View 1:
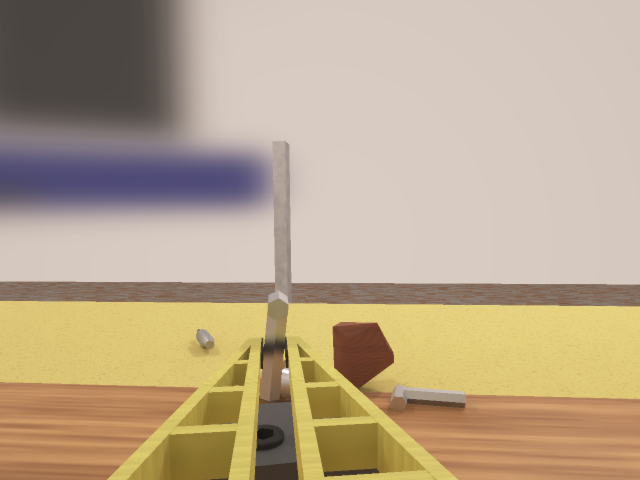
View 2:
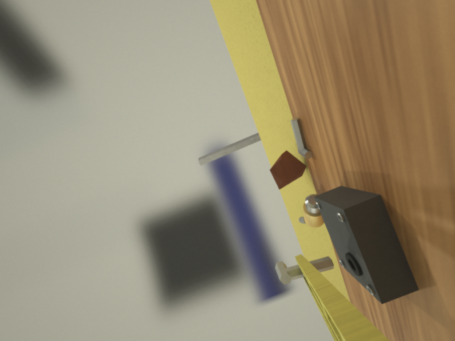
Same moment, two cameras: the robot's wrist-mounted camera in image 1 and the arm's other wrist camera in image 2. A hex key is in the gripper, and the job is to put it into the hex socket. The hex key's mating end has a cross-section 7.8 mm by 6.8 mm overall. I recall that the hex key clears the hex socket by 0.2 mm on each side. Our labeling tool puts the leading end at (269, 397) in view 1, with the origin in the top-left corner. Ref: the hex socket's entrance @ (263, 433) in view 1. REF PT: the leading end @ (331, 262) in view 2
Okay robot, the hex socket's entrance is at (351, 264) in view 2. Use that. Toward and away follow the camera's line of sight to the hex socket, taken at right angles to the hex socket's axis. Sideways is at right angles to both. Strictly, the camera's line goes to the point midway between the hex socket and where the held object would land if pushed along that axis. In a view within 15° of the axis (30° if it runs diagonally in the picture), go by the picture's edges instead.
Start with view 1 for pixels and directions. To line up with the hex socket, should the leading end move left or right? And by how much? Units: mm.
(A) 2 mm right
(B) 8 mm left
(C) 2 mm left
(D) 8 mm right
C
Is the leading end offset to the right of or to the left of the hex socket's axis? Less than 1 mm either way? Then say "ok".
Right
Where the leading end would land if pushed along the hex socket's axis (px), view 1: (269, 424)
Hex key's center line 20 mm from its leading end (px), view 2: (301, 270)
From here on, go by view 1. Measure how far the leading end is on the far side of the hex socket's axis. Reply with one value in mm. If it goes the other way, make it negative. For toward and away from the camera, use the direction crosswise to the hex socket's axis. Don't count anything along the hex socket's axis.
6
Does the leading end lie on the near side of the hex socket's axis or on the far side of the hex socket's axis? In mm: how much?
6 mm to the far side
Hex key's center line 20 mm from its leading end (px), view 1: (274, 340)
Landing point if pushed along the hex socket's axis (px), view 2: (345, 256)
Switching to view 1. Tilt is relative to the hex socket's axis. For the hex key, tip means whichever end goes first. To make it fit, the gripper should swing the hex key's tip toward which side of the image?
Right
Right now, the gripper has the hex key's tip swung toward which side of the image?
Left
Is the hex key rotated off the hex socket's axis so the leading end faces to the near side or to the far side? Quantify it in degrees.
0°
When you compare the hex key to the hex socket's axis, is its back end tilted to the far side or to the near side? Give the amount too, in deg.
0°
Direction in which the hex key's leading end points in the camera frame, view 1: [-0.10, 0.99, 0.06]
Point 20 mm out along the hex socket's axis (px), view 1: (262, 374)
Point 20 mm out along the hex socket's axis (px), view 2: (321, 276)
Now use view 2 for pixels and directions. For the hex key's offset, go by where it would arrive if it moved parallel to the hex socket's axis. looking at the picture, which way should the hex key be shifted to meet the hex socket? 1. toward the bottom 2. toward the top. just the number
1
